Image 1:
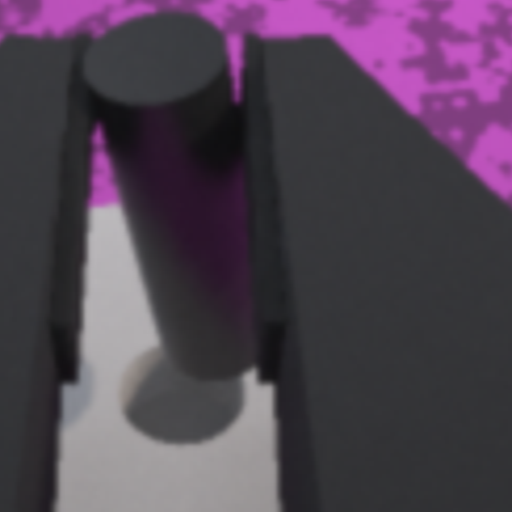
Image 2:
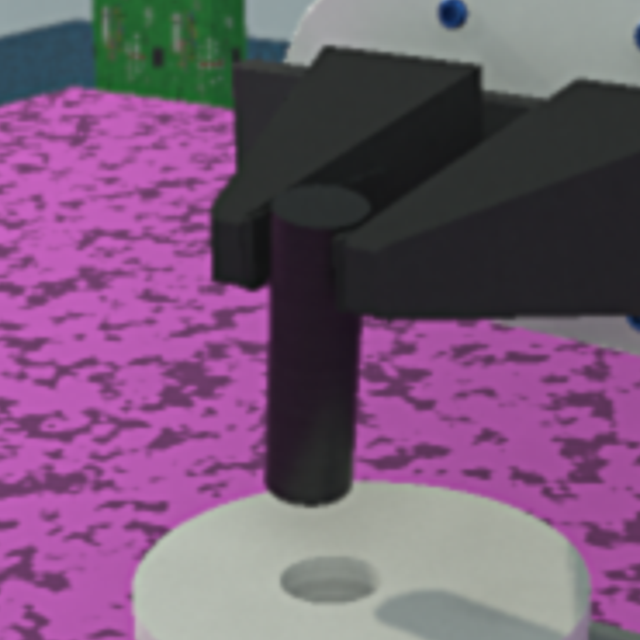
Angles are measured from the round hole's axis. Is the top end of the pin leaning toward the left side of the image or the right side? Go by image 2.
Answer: Right side
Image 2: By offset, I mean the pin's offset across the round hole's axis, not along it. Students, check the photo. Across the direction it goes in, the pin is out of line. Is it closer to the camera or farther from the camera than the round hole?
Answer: Farther
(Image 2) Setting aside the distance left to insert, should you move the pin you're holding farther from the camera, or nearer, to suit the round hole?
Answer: Nearer
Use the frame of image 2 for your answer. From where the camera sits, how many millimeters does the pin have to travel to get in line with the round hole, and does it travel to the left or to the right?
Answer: 2.8 mm, to the right
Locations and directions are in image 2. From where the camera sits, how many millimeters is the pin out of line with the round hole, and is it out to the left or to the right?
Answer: 2.8 mm, to the left
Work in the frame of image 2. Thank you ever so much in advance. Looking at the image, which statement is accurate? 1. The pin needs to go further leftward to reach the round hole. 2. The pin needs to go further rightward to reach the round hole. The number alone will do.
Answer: 2
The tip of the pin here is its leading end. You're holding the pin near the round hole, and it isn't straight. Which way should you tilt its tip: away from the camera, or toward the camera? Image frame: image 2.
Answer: toward
